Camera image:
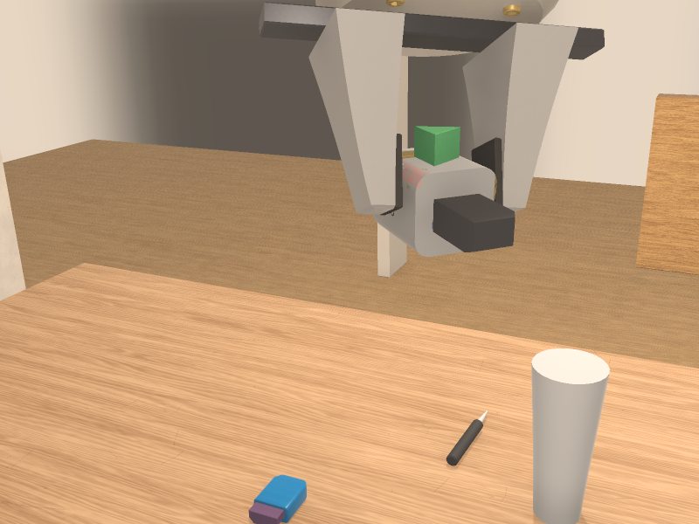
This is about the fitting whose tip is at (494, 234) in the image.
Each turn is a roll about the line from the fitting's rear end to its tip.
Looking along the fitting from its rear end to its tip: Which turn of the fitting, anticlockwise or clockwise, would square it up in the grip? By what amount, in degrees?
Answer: anticlockwise, 6°
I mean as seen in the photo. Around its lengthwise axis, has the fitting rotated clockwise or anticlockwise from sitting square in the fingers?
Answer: anticlockwise
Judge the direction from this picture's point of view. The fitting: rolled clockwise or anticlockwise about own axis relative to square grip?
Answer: anticlockwise
